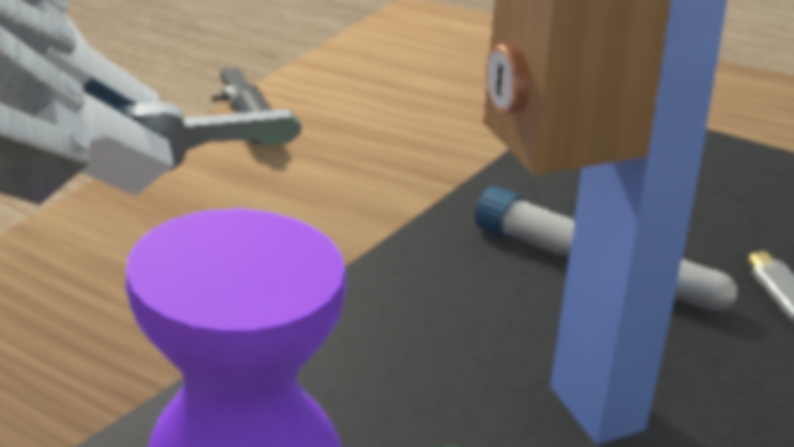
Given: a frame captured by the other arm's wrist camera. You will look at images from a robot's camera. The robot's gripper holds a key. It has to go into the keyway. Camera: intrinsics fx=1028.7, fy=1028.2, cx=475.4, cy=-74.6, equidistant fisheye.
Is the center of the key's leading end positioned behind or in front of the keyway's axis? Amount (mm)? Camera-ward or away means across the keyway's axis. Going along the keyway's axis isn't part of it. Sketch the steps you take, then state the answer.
Tip at (300, 125), keyway at (499, 79)
Gap along the axis ≈ 53.7 mm
Pushed straight in, it lands at (499, 104)
Its miss has a component of 2.8 px away from the viewer
Scale that way ≈ 1.61 px/mm
Offset = 2.8 / 1.61 = 1.7 mm
=> Behind, 1.7 mm
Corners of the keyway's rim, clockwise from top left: (498, 61), (503, 65), (500, 98), (495, 93)
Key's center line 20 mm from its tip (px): (220, 133)
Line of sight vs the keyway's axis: 65°
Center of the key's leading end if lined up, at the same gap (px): (299, 99)
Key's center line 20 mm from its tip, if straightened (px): (220, 133)
